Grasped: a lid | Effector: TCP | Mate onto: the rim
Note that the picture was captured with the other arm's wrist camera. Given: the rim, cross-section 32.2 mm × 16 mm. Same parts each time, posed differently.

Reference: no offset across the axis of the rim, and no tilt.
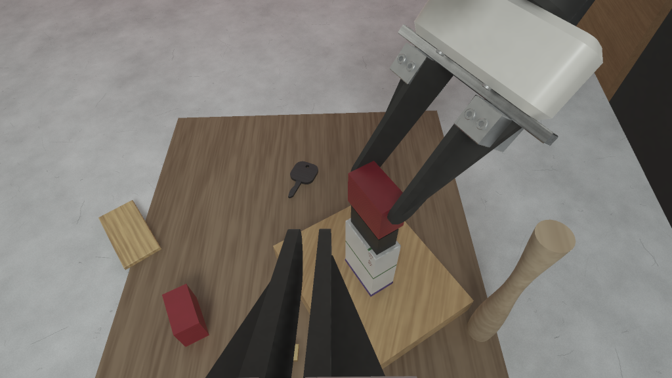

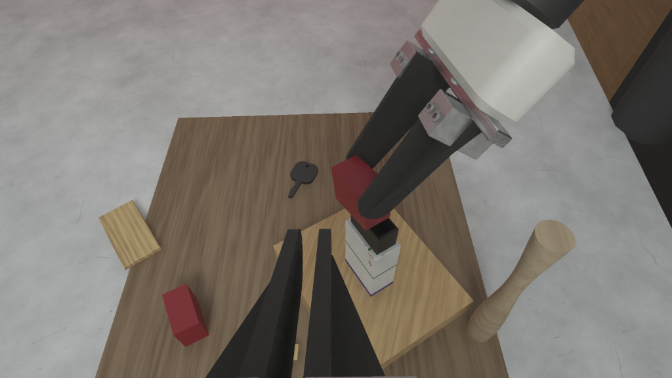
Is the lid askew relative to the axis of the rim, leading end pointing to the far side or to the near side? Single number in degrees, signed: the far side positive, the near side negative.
-8

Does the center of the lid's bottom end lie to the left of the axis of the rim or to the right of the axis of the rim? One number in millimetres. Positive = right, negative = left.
-8.4

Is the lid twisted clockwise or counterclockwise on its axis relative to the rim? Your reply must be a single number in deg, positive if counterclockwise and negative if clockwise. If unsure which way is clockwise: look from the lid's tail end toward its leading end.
1

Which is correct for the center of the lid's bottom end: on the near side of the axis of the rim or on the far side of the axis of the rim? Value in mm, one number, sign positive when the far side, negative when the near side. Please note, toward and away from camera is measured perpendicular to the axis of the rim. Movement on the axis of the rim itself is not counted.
3.5

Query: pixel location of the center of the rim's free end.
(374, 217)

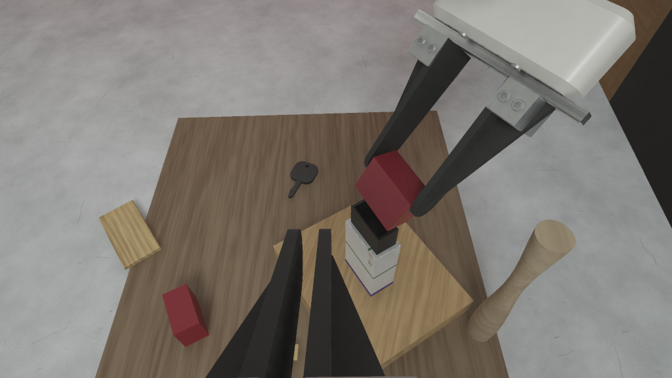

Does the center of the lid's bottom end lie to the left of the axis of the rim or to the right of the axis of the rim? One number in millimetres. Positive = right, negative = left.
3.4

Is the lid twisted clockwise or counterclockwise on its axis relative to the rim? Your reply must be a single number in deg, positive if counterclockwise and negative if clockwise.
4

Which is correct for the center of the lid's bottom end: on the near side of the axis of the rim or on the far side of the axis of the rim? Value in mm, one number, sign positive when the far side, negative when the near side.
-0.7

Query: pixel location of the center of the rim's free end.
(374, 217)

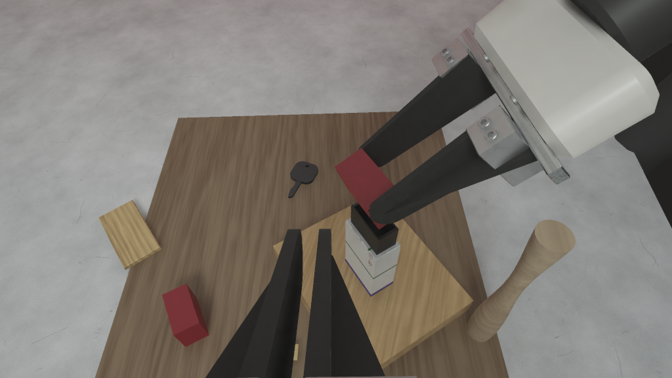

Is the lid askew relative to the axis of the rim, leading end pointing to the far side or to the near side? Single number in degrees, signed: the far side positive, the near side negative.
12

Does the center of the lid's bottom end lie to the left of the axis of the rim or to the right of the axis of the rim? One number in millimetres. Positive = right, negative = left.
-0.4

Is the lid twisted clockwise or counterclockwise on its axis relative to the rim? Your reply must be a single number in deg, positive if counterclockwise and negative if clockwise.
-1

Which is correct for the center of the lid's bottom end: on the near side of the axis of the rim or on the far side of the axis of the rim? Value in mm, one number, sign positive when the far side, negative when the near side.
-2.1

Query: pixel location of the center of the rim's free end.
(374, 217)

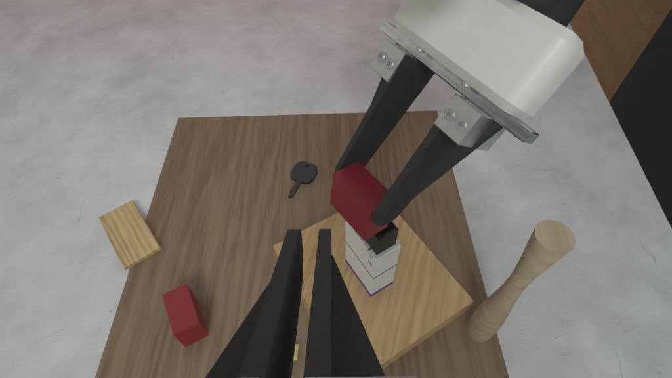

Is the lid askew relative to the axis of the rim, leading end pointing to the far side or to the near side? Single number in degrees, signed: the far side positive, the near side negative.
-5

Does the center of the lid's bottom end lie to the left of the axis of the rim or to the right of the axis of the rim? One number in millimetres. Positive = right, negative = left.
-10.6

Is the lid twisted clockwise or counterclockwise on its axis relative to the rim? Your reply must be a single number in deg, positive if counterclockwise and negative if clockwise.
5

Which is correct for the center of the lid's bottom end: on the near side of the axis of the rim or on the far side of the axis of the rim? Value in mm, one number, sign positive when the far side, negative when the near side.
-4.5

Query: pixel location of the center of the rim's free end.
(374, 217)

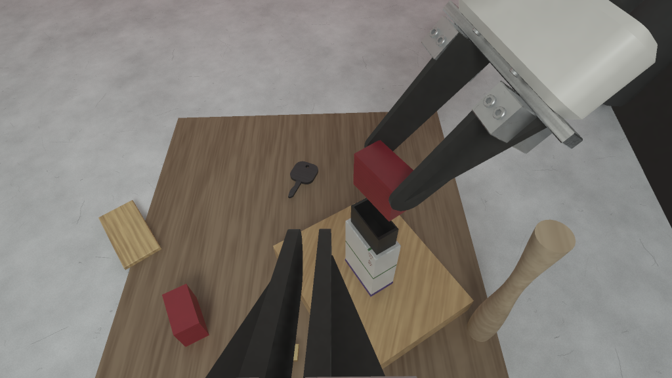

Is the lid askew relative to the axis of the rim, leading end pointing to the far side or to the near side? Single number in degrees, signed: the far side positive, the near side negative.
0

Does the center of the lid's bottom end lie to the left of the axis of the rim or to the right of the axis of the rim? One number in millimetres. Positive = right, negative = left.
3.6

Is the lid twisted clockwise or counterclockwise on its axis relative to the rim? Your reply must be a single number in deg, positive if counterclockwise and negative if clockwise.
4

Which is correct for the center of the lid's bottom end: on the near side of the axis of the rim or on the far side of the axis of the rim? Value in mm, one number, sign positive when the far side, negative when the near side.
3.3

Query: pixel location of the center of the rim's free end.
(374, 217)
